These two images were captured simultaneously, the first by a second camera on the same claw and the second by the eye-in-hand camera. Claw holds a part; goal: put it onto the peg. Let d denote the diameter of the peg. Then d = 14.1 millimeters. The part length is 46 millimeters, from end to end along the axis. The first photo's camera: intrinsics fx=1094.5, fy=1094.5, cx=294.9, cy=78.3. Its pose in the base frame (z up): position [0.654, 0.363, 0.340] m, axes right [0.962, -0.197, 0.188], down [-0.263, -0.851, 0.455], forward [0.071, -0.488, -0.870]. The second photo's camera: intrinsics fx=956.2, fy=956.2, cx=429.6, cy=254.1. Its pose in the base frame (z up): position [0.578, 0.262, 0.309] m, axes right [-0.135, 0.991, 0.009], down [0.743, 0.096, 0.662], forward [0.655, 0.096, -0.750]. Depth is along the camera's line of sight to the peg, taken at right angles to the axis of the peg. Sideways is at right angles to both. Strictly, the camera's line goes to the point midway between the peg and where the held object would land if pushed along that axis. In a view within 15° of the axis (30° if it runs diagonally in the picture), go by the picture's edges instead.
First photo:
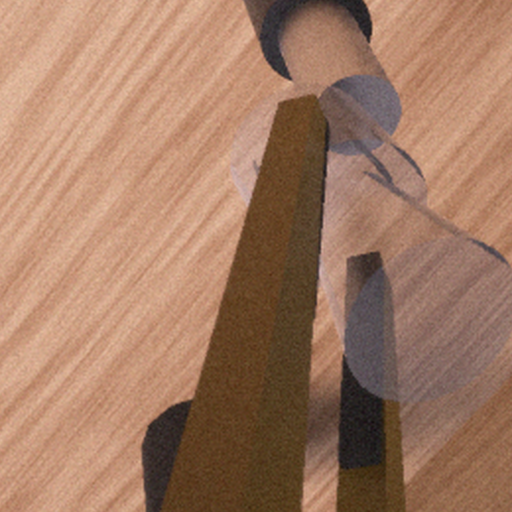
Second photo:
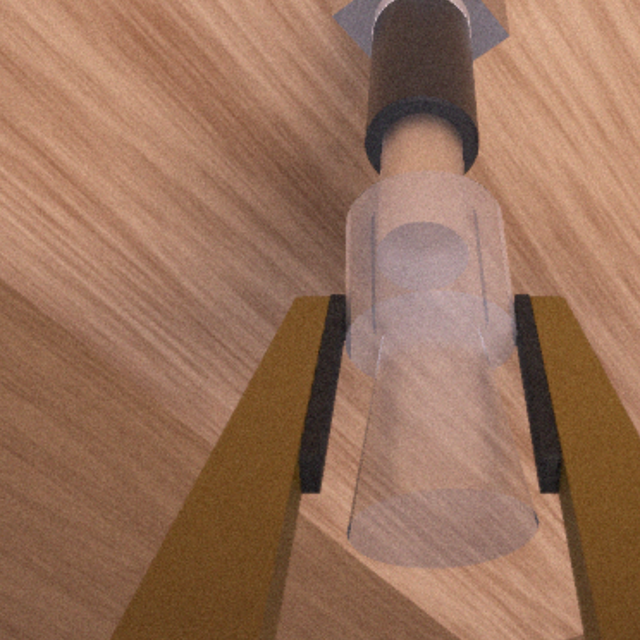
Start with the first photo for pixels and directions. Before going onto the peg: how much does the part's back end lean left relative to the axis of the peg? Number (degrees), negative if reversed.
-9
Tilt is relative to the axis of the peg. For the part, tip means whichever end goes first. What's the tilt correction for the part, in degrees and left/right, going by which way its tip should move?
9° right
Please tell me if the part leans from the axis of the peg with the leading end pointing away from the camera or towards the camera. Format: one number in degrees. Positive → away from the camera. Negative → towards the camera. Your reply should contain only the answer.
2
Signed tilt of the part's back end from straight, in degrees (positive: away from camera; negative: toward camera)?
-2°
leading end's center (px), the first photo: (301, 151)
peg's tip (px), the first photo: (356, 115)
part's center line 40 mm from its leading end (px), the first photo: (411, 294)
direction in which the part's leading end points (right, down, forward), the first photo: [-0.32, -0.36, 0.88]
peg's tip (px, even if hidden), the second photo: (422, 257)
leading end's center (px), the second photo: (424, 223)
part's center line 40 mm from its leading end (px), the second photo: (440, 482)
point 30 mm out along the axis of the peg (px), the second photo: (423, 411)
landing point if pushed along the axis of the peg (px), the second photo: (424, 206)
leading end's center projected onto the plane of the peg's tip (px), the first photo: (296, 138)
